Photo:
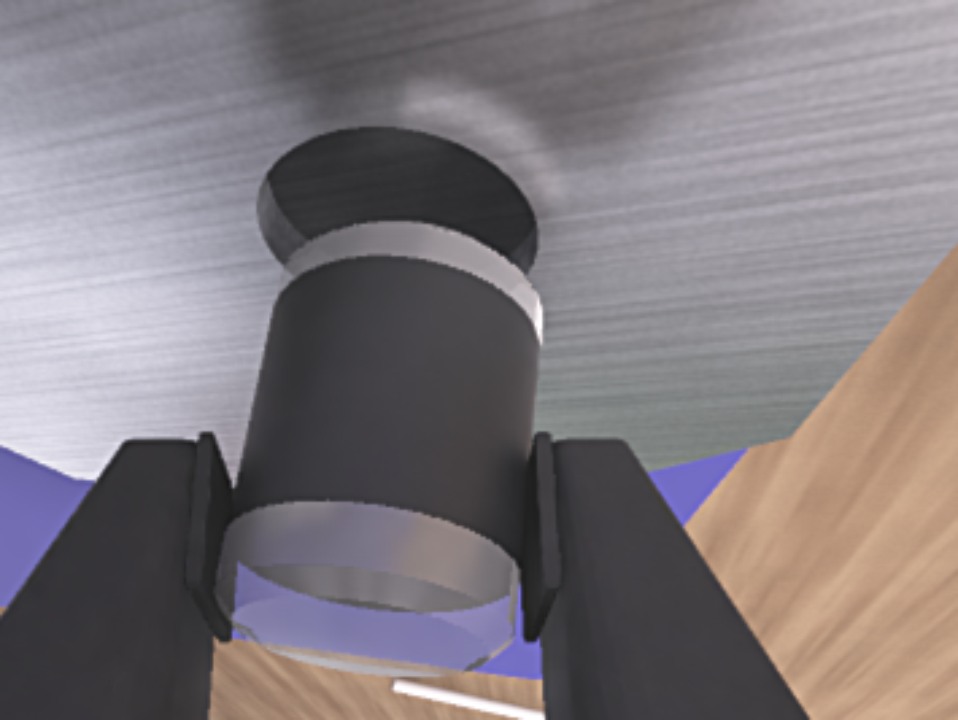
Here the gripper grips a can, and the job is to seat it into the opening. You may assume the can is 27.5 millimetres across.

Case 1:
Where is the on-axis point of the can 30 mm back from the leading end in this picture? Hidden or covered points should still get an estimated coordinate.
[372, 563]
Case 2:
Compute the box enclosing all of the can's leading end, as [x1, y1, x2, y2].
[301, 221, 523, 360]
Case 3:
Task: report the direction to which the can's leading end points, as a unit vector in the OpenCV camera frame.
[0.13, -0.92, 0.37]
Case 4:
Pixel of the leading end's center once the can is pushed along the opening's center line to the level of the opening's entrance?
[416, 263]
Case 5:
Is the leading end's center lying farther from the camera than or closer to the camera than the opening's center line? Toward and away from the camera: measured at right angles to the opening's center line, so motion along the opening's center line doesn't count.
Farther
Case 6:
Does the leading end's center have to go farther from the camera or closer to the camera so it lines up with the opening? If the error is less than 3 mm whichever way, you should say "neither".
Closer
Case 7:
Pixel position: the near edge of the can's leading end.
[424, 223]
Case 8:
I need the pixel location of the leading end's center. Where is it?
[411, 297]
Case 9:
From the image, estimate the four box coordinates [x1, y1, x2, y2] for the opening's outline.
[257, 127, 538, 319]
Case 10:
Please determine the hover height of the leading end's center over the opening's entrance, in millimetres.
4.5 mm
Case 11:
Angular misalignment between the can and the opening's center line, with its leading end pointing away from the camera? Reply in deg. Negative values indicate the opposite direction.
0
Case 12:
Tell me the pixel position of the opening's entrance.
[396, 235]
